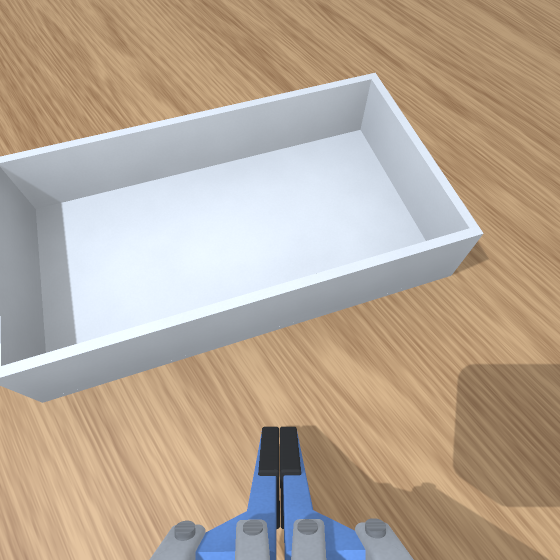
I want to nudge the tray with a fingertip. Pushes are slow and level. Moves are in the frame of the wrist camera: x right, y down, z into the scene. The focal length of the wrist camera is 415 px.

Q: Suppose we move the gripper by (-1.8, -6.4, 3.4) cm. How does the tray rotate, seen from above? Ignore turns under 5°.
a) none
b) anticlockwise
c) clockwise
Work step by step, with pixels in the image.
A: The push goes from (279, 450) to (239, 273).
In the image, it goes mostly up.
The center of mass is at (228, 227).
The push's line passes through the center of mass.
Pushing up, through the center of mass, slides it with almost no turn.
Answer: a
